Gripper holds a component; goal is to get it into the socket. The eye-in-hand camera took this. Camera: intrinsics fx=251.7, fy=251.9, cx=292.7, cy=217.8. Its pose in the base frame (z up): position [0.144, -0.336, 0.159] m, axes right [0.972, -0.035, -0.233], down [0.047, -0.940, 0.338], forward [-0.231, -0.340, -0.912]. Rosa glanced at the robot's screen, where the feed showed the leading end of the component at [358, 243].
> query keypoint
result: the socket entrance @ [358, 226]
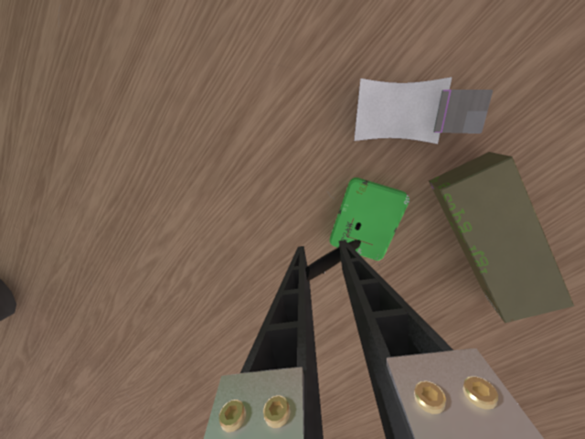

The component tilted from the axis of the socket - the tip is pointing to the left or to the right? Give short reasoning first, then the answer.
Tip at [358, 243]
30 mm back along its center line: [329, 260]
If it were straight, that would be at [358, 273]
The difference has a component of 28.7 px to the left
At about 2.34 px/mm, that's 28.7 / 2.34 = 12.3 mm
Its rear end leans asin(12.3 / 30) = 24° that way, so its tip points to the right
So: Right
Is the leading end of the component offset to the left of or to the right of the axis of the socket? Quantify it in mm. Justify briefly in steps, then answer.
Tip at [358, 243], socket at [358, 226]
Gap along the axis ≈ 24.7 mm
Pushed straight in, it lands at [358, 226]
Its miss has a component of 0.0 px to the right
Scale that way ≈ 1.65 px/mm
Offset = 0.0 / 1.65 = 0.0 mm
So: 0.0 mm
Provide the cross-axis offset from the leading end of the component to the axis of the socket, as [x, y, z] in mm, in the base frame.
[0.0, 0.2, 0.0]
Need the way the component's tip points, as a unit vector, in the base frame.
[0.42, -0.12, -0.90]
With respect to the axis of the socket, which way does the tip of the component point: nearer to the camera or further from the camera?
Further
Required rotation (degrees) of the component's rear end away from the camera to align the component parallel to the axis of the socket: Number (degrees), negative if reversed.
+9
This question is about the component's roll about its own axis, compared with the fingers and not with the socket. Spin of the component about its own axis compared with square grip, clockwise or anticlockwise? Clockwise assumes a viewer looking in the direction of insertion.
Clockwise
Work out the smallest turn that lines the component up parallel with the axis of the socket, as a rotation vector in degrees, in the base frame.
[7, 25, 0]
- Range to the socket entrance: 16.3 cm
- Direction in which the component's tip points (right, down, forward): [0.62, -0.17, 0.77]
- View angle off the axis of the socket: 22°
